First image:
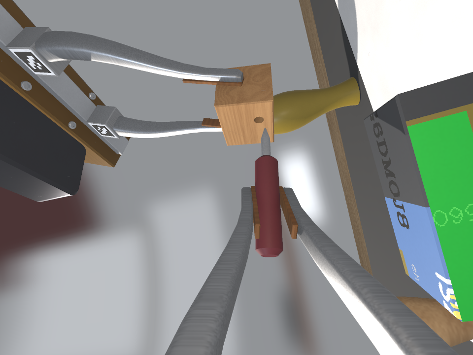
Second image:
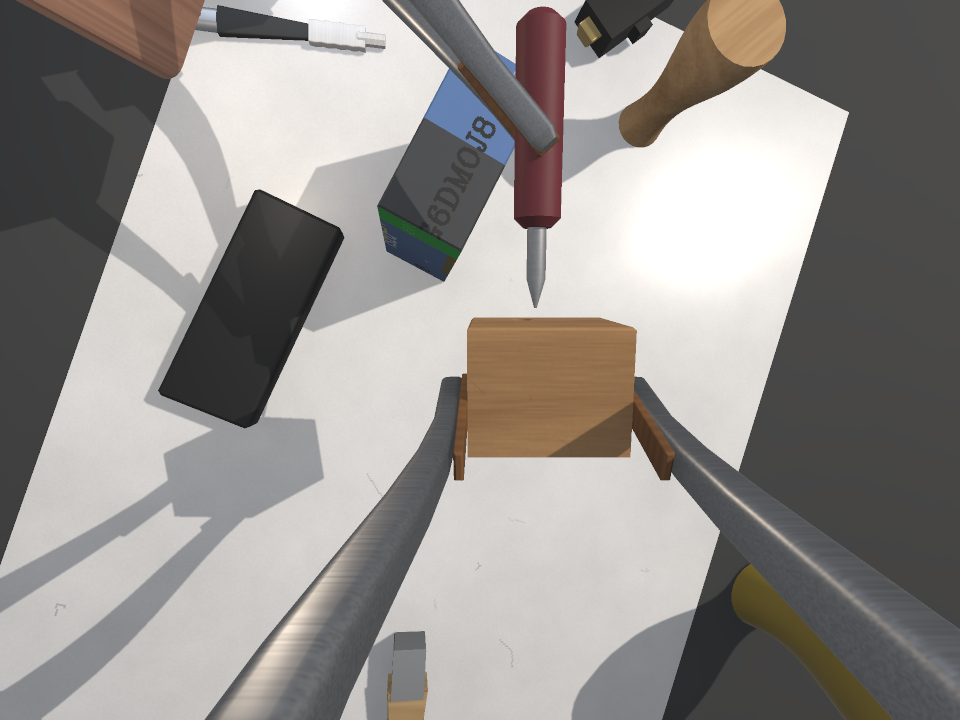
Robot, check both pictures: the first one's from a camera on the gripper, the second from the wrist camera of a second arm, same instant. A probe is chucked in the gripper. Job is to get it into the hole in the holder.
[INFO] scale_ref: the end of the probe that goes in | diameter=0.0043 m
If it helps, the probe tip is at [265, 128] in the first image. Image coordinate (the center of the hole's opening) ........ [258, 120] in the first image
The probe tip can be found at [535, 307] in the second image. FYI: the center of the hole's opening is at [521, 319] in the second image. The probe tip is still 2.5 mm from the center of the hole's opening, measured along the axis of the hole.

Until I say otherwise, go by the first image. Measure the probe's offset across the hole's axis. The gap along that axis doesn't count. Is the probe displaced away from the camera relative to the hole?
Yes
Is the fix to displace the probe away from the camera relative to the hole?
No
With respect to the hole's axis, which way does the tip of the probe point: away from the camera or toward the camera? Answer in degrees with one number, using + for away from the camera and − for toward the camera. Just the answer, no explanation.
0
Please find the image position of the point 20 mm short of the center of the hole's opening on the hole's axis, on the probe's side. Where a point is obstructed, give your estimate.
[260, 154]
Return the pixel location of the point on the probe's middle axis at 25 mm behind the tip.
[266, 172]
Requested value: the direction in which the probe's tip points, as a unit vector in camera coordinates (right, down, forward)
[0.02, -0.89, 0.46]
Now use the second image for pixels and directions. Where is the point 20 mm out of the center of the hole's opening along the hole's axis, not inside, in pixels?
[523, 228]
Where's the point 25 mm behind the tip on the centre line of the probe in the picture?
[537, 194]
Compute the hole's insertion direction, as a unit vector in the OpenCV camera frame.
[0.00, 0.99, 0.16]
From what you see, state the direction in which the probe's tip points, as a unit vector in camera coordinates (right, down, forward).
[0.00, 0.98, 0.17]
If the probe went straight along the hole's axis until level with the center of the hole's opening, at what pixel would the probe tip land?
[535, 318]
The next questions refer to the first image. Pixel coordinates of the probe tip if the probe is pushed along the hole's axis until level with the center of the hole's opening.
[264, 124]
